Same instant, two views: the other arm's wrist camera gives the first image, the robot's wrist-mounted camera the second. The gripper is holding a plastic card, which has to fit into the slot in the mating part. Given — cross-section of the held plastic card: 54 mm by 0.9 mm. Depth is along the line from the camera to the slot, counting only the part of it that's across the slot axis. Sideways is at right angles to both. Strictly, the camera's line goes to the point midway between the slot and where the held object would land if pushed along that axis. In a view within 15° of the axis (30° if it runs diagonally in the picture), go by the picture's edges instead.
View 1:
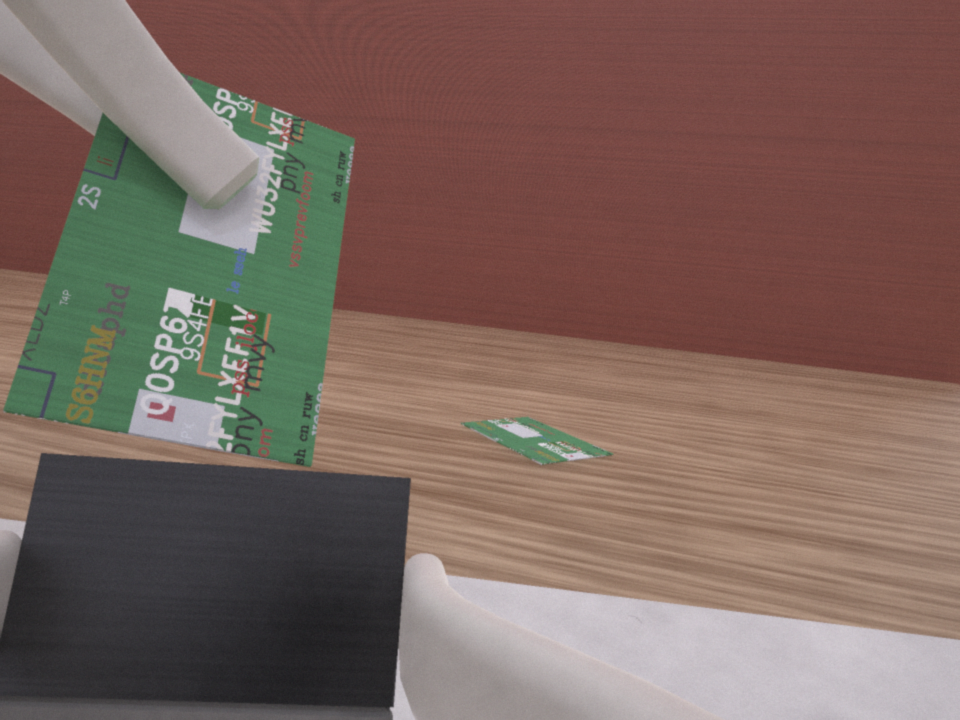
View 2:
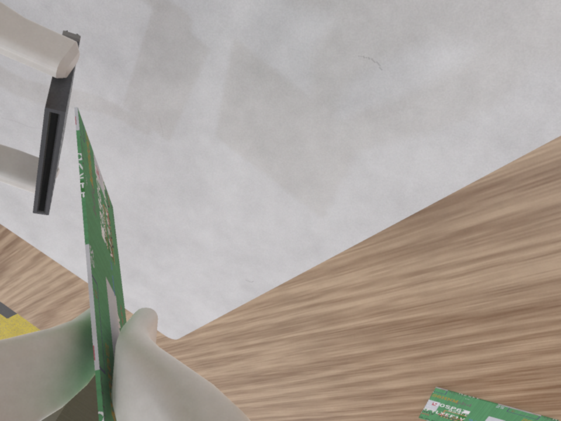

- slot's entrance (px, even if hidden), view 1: [233, 468]
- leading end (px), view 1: [169, 441]
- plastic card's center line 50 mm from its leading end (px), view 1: [218, 222]
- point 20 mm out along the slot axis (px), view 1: [250, 354]
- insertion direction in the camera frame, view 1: [-0.05, 0.96, -0.29]
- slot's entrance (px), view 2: [47, 169]
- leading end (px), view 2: [96, 164]
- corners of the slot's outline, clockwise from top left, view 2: [50, 113], [58, 115], [44, 211], [38, 211]
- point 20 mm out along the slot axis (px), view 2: [37, 216]
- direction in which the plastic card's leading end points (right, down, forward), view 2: [-0.28, -0.84, 0.47]
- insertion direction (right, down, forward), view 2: [-0.13, -0.82, 0.55]
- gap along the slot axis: 6.0 mm
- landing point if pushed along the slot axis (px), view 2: [98, 151]
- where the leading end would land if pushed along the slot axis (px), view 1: [163, 474]
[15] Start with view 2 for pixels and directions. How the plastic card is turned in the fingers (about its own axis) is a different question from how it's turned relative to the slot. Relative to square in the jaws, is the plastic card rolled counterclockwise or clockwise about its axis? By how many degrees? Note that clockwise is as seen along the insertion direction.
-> counterclockwise, 1.3°
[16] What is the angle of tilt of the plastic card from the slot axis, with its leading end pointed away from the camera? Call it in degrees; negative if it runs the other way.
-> -0.3
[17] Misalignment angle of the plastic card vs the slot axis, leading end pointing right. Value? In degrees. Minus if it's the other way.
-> -9.7
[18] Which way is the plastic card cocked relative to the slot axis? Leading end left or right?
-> left
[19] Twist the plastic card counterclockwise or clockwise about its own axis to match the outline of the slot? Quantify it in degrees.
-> clockwise, 20.3°
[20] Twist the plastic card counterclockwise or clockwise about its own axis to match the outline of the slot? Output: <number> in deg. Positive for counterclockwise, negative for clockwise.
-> -20.3
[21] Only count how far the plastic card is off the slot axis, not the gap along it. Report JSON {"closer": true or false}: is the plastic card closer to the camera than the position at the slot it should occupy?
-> {"closer": true}
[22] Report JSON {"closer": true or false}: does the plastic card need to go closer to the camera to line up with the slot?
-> {"closer": false}
